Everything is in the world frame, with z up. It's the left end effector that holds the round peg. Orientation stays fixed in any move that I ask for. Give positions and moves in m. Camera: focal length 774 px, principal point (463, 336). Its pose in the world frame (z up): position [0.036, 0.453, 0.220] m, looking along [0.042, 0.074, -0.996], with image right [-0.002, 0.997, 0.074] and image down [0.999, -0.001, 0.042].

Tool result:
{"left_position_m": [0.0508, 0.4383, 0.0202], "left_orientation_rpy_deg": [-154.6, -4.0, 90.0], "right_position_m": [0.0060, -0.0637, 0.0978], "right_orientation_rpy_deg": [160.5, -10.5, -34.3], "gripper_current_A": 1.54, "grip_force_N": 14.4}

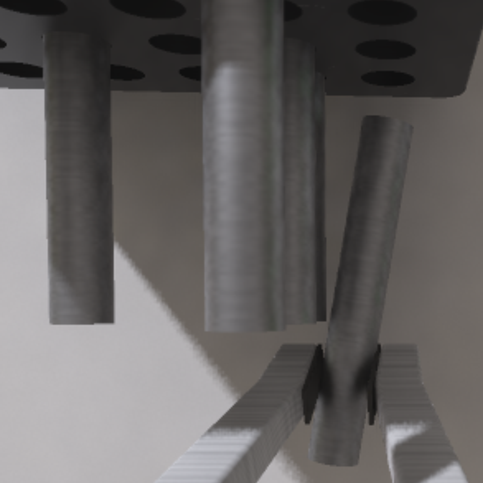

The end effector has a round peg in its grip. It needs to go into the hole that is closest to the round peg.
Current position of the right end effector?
[0.0060, -0.0637, 0.0978]

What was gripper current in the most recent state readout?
1.54 A
